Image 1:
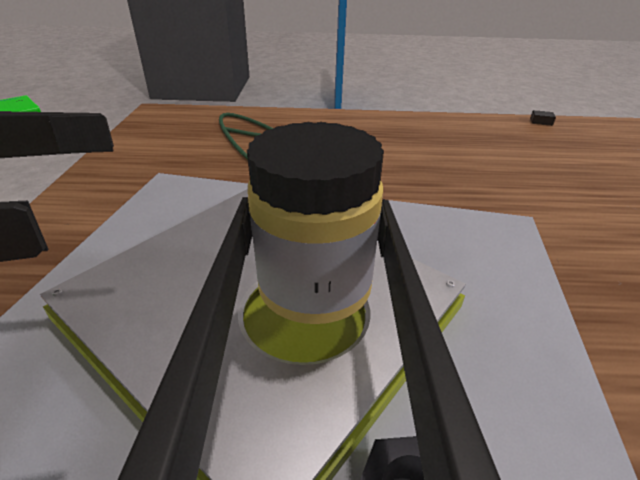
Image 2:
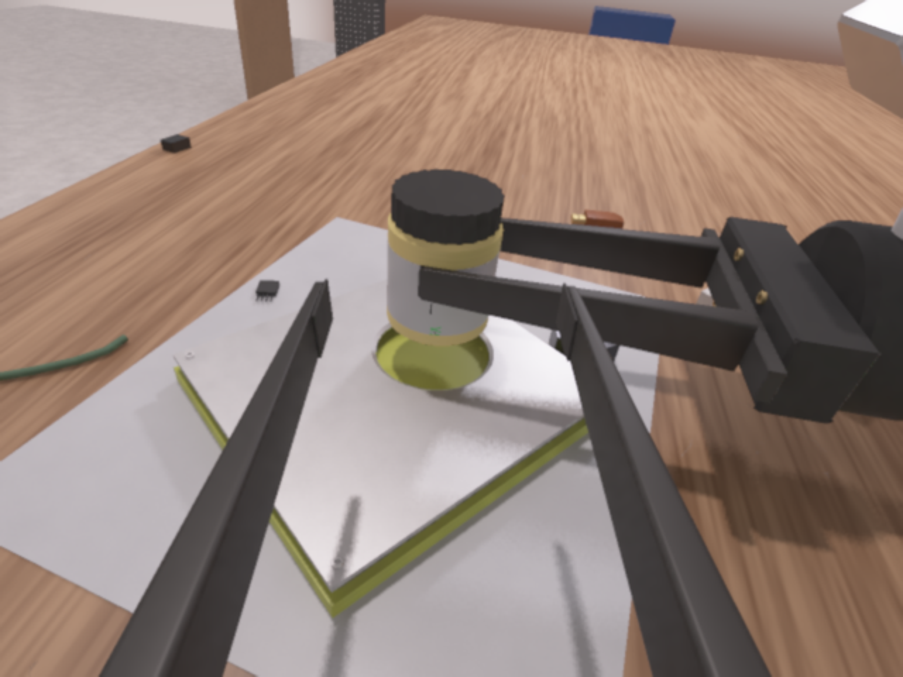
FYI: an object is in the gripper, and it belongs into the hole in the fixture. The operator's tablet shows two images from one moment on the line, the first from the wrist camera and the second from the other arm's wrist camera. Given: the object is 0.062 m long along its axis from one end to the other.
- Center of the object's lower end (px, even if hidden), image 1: (315, 284)
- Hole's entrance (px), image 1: (304, 309)
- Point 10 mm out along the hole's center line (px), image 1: (304, 293)
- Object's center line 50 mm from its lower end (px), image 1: (315, 179)
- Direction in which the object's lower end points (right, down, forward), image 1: [-0.01, 0.80, 0.61]
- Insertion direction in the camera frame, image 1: [-0.02, 0.80, 0.60]
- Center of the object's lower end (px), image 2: (437, 316)
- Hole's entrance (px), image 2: (433, 348)
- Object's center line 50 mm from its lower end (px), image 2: (446, 218)
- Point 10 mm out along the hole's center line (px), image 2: (434, 331)
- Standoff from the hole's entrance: 16 mm
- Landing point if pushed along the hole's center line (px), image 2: (435, 343)
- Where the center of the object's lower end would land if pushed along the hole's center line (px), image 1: (314, 309)

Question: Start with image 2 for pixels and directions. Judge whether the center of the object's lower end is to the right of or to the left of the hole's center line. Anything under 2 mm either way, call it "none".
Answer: none

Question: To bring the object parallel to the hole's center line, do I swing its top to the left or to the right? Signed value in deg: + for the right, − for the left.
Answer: -0.1

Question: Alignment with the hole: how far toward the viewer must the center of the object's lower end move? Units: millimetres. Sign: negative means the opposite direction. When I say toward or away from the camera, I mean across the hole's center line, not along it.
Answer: 4

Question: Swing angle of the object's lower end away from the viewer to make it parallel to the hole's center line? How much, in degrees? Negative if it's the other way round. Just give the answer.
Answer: -0.7

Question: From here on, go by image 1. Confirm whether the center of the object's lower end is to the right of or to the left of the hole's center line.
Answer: Right
